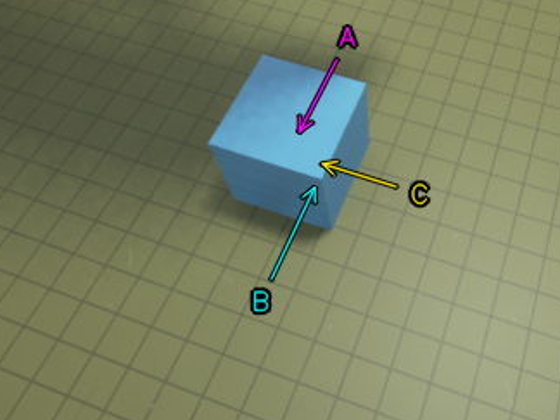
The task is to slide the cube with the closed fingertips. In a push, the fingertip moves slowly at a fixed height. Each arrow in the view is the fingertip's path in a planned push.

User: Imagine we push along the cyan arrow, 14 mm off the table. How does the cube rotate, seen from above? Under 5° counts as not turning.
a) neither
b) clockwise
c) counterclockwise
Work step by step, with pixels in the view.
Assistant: The push goes from [271, 279] to [314, 187].
In the view, it goes mostly up.
The center of mass is at [297, 143]. Projected to the push's height, it's at [300, 155].
The push's line passes right of the center of mass.
Pushing up, right of the center of mass, turns it counterclockwise.
Answer: c
